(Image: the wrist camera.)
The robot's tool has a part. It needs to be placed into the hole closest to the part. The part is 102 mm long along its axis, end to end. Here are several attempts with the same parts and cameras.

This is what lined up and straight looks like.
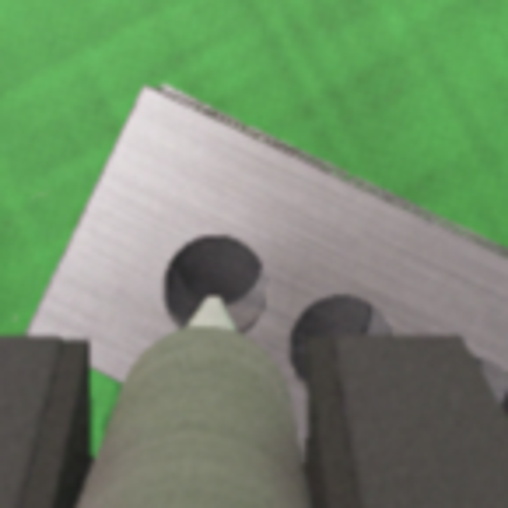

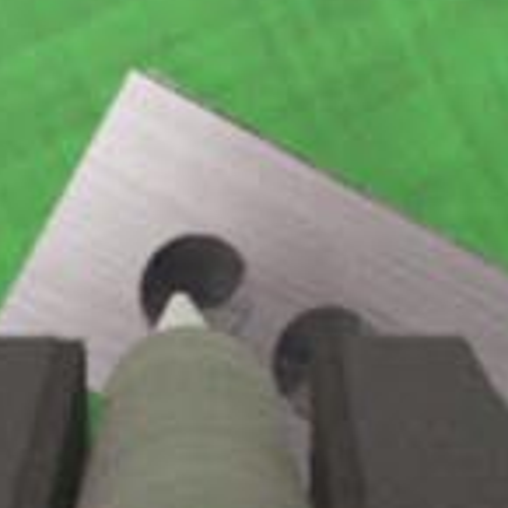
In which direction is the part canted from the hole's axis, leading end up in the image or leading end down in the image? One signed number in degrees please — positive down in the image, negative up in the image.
0
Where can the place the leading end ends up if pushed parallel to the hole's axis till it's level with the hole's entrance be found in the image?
[179, 302]
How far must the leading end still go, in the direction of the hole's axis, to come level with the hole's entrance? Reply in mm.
Can't tell exactly from nearly end-on: probably 0 to 3 mm. A look from the side would settle it.
